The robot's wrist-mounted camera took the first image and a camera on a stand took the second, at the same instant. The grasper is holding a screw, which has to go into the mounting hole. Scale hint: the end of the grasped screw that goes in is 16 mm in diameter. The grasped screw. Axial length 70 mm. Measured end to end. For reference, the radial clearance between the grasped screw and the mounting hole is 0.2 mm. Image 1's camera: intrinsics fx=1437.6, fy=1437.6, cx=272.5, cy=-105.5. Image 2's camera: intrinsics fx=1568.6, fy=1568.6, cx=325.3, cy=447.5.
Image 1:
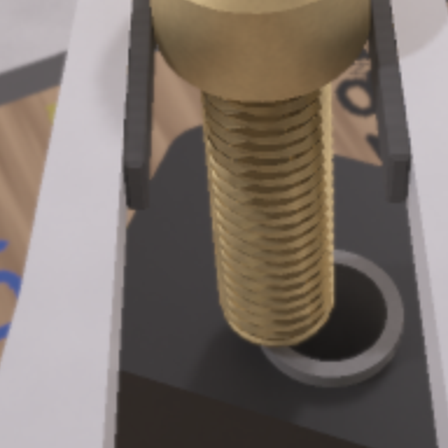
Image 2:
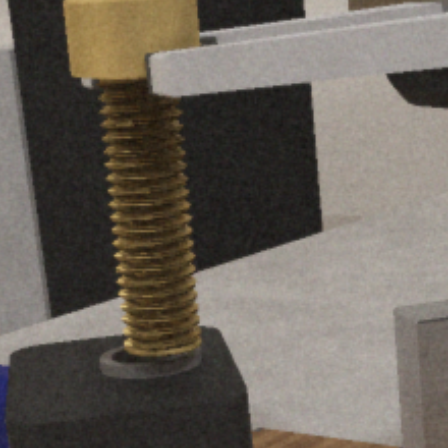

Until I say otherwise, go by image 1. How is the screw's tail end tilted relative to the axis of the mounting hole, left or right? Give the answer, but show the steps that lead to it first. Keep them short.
Leading end at (276, 300)
50 mm back along its center line: (263, 49)
If it were straight, that would be at (276, 46)
The difference has a component of 13.2 px left
At about 8.55 px/mm, that's 13.2 / 8.55 = 1.5 mm
Its tail end leans asin(1.5 / 50) = 2° that way, so its leading end points right
Answer: Left
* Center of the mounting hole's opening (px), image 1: (329, 310)
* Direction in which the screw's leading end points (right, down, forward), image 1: [0.03, 0.77, 0.64]
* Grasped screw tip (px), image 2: (163, 346)
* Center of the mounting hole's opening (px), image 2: (150, 353)
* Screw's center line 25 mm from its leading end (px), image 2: (151, 224)
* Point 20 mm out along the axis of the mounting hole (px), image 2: (139, 257)
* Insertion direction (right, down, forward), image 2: [0.08, 0.95, 0.31]
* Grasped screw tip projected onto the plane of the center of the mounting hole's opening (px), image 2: (165, 359)
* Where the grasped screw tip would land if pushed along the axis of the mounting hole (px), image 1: (276, 311)
